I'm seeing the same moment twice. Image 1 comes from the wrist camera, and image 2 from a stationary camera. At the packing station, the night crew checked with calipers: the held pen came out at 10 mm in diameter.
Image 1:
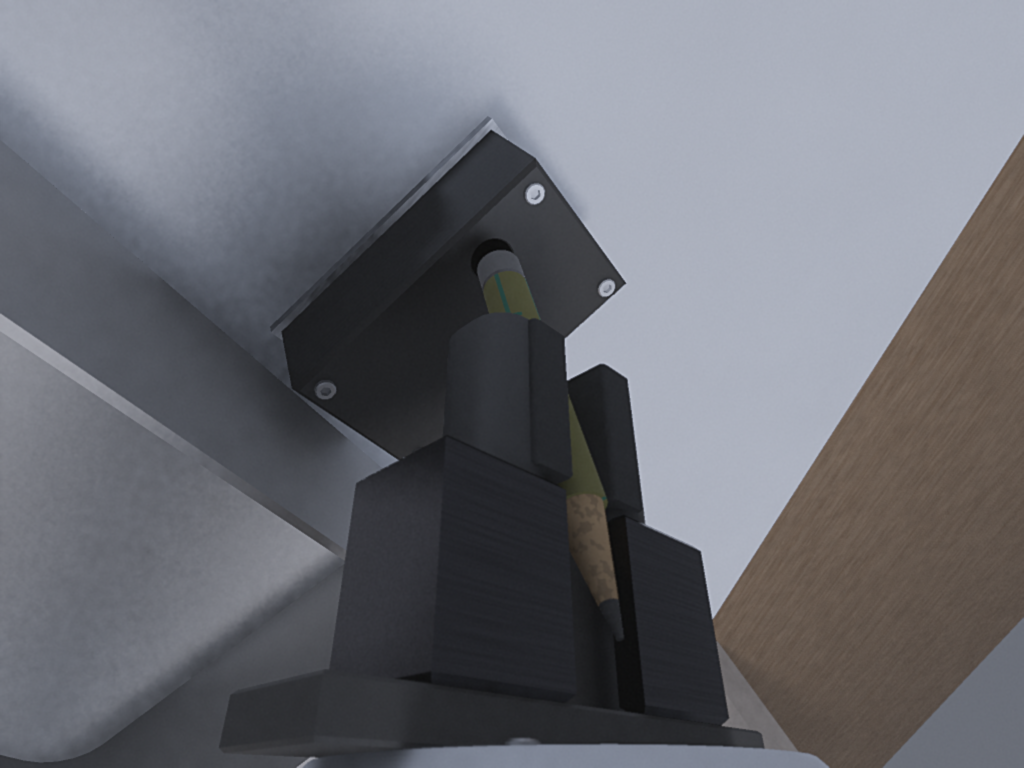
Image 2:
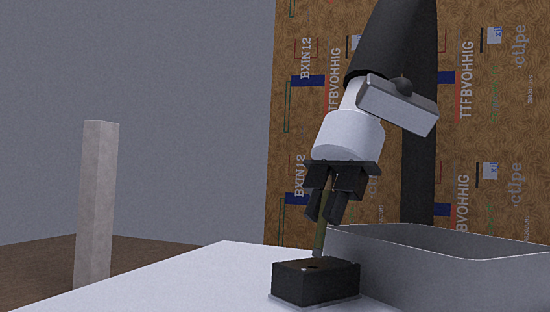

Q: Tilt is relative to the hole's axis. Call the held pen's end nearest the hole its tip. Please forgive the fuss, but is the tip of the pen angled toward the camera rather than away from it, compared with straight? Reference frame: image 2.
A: Yes
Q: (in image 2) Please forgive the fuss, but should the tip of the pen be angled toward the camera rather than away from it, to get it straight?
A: No
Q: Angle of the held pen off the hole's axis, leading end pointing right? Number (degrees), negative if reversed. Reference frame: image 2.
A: -7
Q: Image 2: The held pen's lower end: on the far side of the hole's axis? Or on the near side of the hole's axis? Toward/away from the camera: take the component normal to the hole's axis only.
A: near side
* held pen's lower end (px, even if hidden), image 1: (497, 266)
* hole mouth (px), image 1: (492, 260)
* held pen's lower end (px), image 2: (316, 257)
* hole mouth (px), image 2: (313, 267)
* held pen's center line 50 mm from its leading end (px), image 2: (325, 206)
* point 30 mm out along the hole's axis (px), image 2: (314, 236)
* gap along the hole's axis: 10.5 mm
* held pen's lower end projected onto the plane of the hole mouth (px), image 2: (315, 268)
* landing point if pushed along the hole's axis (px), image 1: (482, 249)
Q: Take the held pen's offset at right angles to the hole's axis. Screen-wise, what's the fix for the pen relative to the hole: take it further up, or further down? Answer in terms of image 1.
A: Take it further down on the screen.
